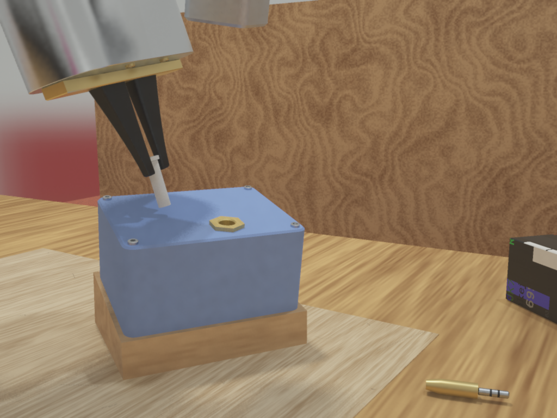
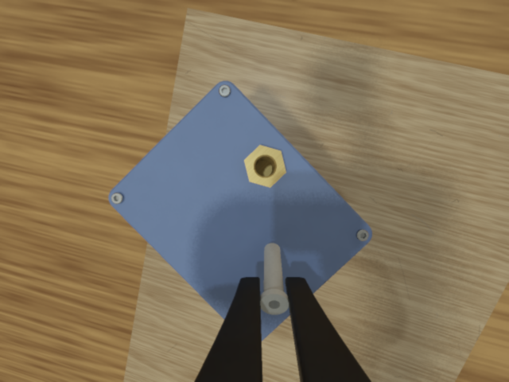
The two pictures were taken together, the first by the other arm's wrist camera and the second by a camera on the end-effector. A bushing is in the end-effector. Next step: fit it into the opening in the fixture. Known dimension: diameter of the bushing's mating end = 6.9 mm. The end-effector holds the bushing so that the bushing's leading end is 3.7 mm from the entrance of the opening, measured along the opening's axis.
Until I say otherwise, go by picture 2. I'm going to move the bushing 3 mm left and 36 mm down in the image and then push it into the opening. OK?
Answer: No. That move goes the wrong way. Tilt the bushing's back end 21° up in the image, pivoting on its tip. Move the bushing 3 mm left and 36 mm up in the image. Then guide it straight in.
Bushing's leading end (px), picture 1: (164, 205)
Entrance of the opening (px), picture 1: (226, 222)
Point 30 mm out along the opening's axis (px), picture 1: (229, 168)
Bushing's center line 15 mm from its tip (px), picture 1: (156, 179)
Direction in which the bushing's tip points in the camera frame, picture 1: [0.25, 0.95, 0.18]
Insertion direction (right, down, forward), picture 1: [-0.07, 0.94, 0.33]
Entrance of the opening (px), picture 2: (265, 166)
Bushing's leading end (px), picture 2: (272, 249)
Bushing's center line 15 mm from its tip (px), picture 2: (273, 275)
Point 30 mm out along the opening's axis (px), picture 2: (268, 160)
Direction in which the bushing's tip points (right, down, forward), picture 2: [0.05, -0.39, 0.92]
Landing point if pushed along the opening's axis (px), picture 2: (271, 247)
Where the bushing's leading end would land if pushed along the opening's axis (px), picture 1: (164, 212)

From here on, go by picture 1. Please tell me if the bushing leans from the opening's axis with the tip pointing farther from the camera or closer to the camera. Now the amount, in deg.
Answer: 11° closer

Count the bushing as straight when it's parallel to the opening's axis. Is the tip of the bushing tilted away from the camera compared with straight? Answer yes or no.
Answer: no
